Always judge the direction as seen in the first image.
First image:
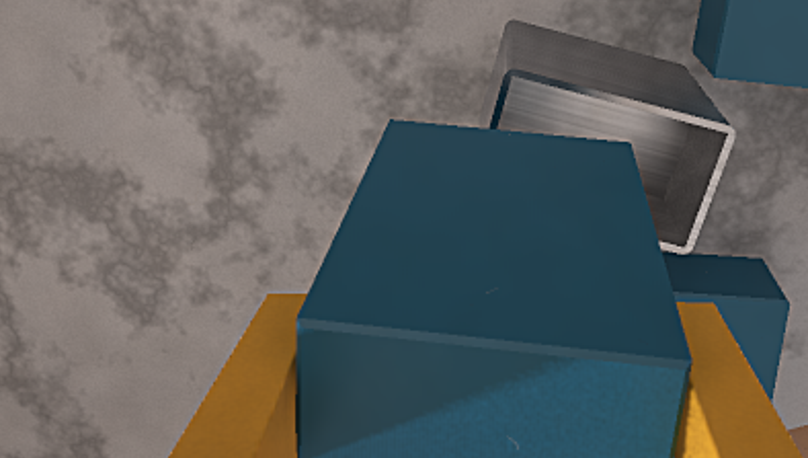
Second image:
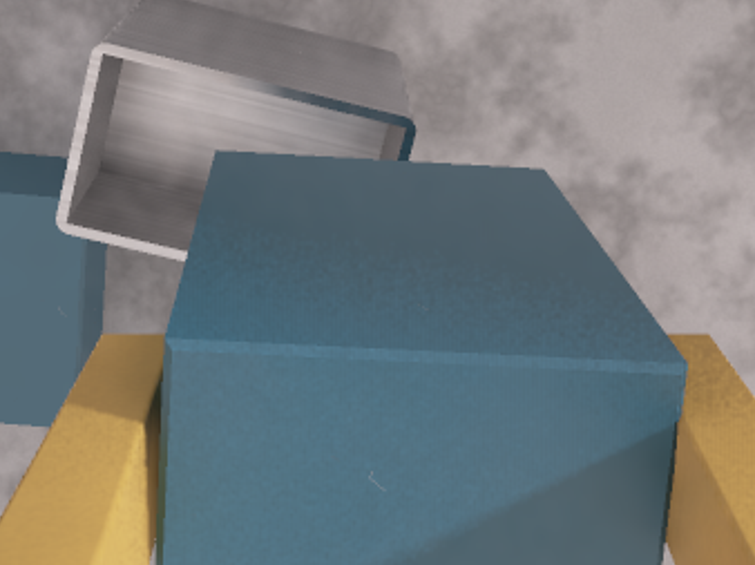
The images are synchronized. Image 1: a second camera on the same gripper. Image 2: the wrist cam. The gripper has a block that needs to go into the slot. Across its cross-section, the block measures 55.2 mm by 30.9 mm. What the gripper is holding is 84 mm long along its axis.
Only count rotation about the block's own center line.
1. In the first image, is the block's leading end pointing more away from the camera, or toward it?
away
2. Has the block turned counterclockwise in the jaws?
no
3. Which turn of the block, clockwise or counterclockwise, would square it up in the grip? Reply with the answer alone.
counterclockwise
